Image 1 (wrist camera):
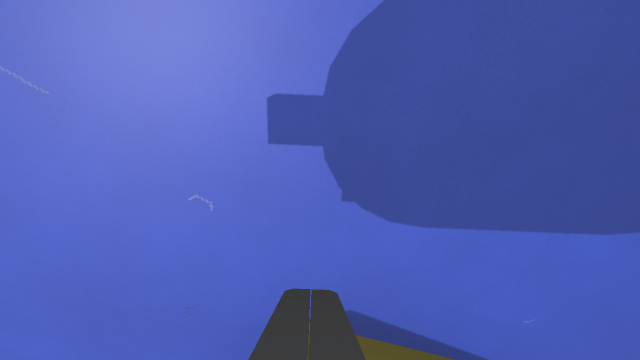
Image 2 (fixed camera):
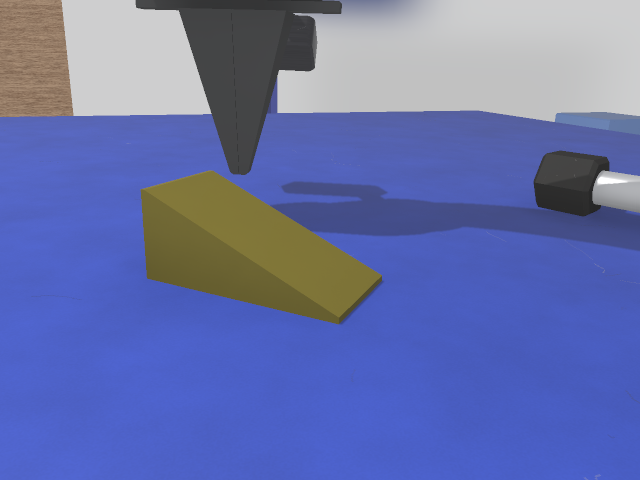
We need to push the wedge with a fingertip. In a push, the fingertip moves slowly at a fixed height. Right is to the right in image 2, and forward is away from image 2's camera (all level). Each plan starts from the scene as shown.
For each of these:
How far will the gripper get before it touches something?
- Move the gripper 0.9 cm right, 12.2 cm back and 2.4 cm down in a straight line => About 4.5 cm
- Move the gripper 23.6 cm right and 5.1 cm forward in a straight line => About 22.4 cm
